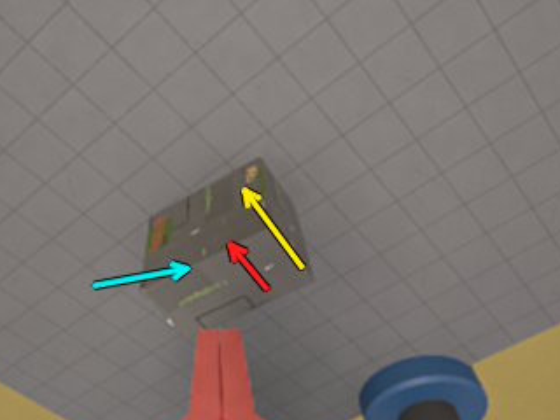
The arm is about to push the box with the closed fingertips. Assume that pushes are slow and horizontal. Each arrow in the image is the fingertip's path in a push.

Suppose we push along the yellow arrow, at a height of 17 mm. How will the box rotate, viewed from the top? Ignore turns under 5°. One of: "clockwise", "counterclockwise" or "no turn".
counterclockwise
